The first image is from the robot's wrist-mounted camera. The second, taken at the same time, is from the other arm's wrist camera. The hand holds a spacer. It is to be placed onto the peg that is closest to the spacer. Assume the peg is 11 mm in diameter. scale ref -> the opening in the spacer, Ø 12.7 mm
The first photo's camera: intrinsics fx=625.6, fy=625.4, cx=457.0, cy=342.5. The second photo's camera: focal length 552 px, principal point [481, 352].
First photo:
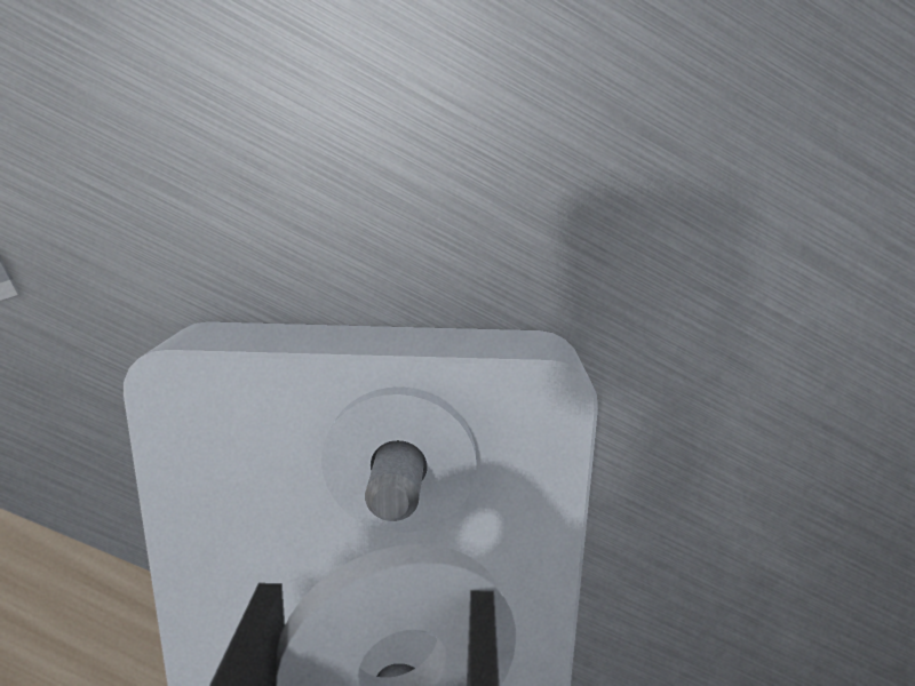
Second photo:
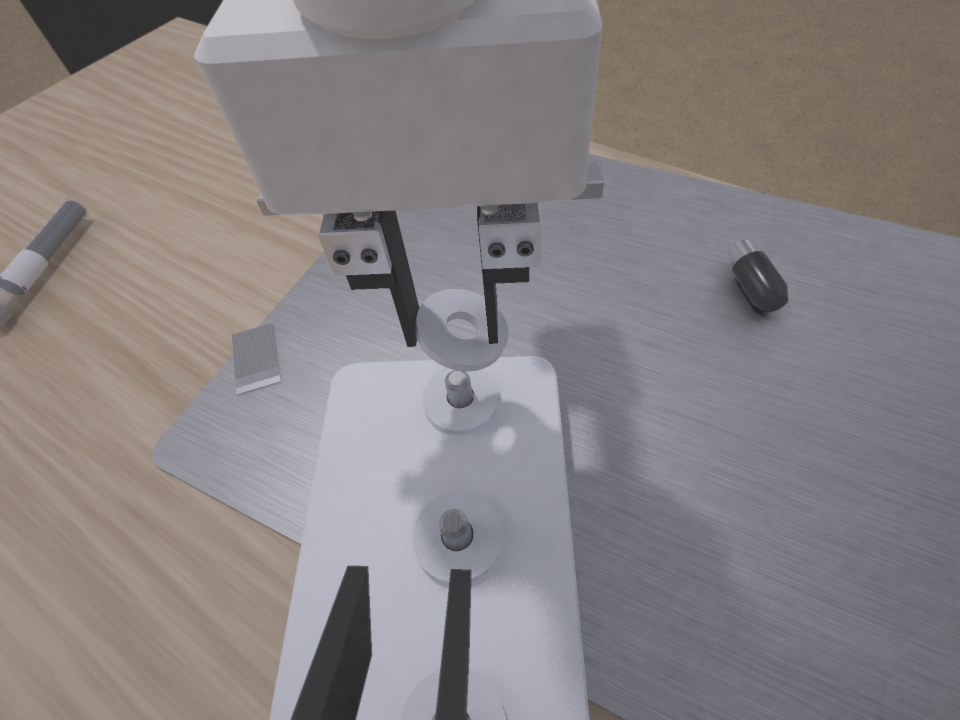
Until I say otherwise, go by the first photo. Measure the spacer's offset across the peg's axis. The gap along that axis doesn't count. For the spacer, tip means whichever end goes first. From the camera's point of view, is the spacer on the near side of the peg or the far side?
The far side.
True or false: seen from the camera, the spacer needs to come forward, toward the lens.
True
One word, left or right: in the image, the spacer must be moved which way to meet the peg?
left
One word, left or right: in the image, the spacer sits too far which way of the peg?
right
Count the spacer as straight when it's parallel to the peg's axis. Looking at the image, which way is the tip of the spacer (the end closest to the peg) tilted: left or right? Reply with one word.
left
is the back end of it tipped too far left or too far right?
right
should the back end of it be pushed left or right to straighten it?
left
